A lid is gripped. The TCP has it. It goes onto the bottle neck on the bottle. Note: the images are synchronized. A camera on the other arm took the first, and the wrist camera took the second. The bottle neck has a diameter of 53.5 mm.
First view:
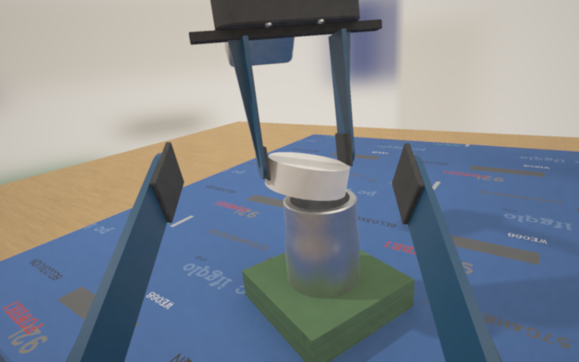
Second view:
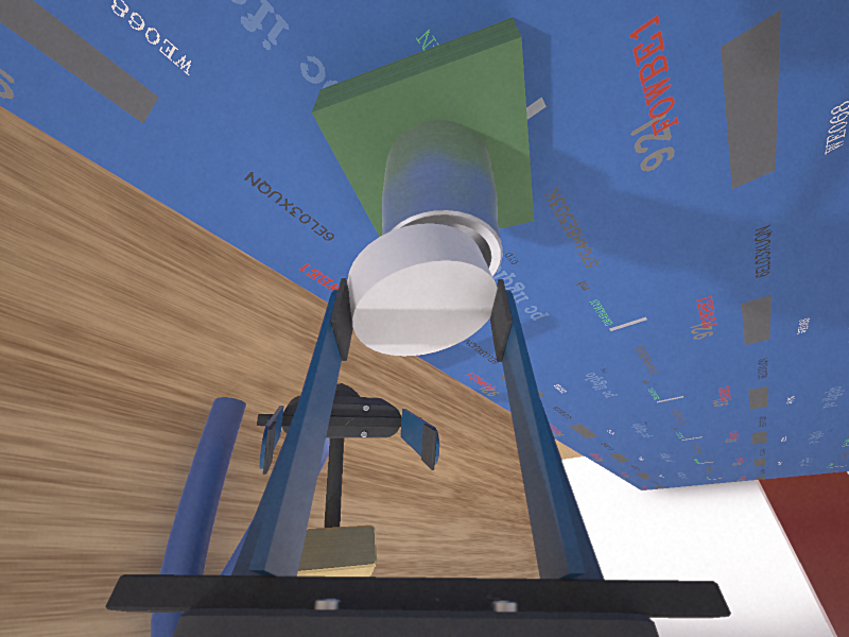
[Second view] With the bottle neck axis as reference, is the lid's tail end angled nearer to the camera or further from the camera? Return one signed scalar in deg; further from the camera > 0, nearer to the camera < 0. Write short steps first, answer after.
If it were straight, the lid would be seen about 49° from end-on
It's seen about 48° from end-on
Its tail end leans 49 - 48 = 1° nearer to the camera, so its leading end points further from the camera
Answer: -1

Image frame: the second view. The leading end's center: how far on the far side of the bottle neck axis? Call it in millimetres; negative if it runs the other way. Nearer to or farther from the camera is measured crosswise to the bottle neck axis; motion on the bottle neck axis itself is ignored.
+0.1
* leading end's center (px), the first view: (305, 187)
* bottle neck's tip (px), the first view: (319, 197)
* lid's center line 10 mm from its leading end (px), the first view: (307, 174)
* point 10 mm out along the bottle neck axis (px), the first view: (318, 184)
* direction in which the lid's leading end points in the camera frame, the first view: [-0.13, 0.96, 0.24]
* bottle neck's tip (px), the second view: (441, 262)
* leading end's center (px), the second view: (416, 279)
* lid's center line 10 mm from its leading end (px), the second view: (421, 296)
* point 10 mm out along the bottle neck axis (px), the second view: (441, 279)
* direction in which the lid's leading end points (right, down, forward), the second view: [-0.22, -0.78, 0.58]
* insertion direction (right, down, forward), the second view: [0.00, -0.82, 0.58]
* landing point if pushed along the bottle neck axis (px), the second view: (417, 262)
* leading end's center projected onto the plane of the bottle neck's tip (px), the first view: (305, 200)
